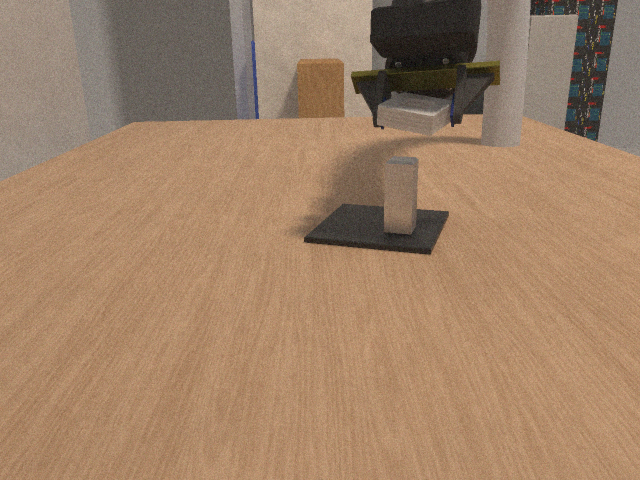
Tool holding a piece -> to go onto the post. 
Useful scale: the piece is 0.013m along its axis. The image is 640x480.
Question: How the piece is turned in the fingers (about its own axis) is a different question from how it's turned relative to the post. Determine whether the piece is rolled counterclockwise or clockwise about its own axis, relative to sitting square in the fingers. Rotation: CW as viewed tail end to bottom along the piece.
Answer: clockwise
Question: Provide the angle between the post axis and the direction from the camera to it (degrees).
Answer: 79
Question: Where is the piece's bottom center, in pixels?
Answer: (415, 122)
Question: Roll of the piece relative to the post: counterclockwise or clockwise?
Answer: clockwise
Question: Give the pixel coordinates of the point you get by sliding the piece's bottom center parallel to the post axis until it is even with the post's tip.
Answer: (414, 157)
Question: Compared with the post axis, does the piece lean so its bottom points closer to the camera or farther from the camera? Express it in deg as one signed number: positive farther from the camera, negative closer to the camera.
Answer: +10
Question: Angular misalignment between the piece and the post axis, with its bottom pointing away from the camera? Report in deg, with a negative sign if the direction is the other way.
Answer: +10
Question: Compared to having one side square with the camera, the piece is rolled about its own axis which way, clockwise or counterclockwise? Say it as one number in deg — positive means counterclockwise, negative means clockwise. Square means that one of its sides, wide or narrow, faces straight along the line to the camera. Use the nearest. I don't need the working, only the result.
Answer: -23
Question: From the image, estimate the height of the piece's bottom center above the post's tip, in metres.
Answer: 0.0248
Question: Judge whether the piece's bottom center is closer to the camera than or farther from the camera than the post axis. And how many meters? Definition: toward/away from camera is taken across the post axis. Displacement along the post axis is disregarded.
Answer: Unclear from this view: somewhere between 0.0010 m closer and 0.0150 m farther. I'd look again from closer, or from another side.
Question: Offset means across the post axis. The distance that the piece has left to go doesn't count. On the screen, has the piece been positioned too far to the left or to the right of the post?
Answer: It has been positioned too far to the right.
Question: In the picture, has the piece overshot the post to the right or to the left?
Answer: It has overshot to the right.
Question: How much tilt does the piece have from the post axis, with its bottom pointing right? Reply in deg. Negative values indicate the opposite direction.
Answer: -3
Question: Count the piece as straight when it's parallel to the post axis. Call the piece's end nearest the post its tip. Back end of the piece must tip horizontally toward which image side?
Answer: Left
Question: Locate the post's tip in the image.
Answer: (402, 158)
